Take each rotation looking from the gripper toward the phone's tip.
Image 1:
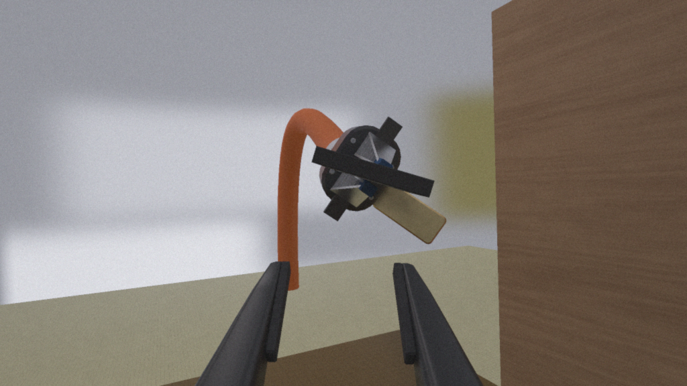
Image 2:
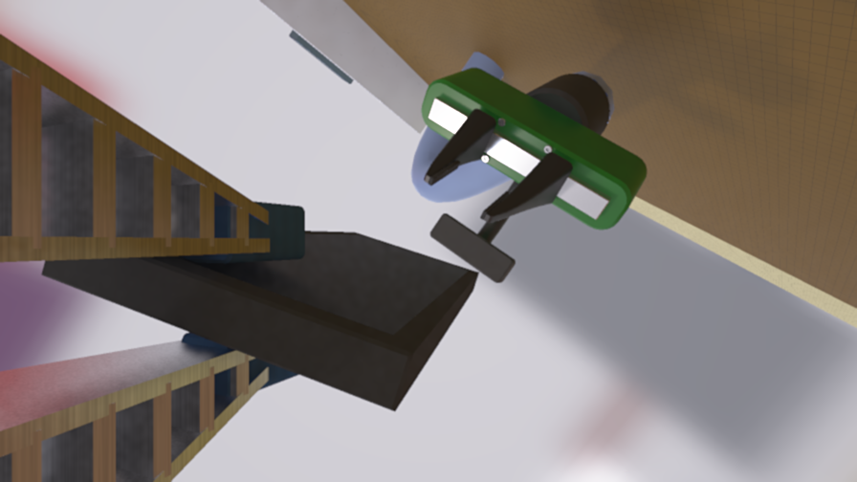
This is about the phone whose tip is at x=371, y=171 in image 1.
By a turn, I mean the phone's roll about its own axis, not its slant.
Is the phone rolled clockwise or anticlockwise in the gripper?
clockwise
